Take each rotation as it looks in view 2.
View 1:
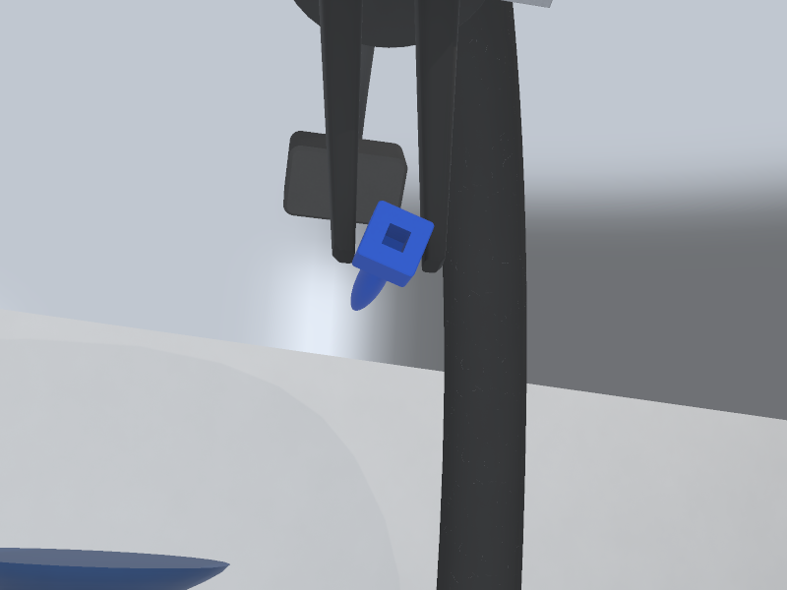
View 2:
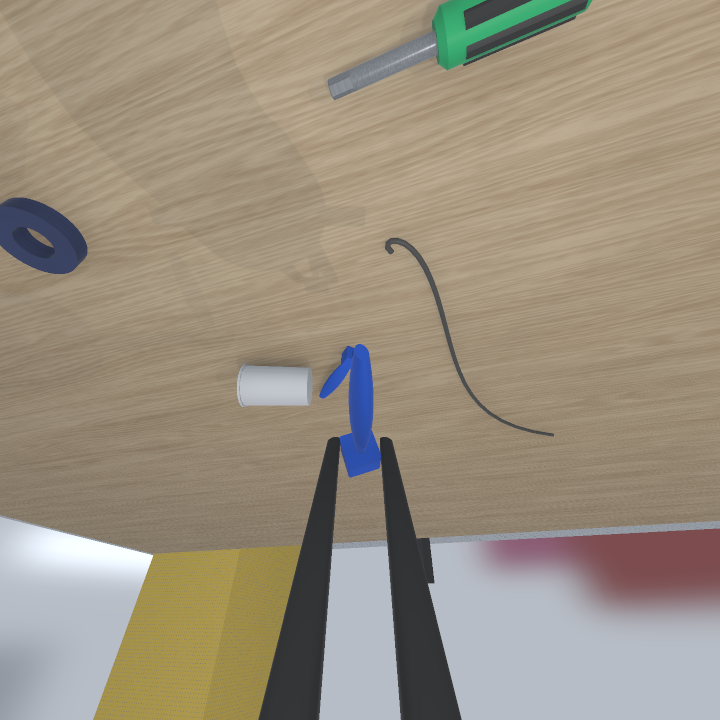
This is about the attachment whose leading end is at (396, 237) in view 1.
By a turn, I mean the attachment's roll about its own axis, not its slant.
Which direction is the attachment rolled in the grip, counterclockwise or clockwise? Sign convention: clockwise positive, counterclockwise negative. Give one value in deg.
-18
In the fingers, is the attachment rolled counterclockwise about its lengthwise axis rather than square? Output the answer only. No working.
yes
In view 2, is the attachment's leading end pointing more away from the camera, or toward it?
away
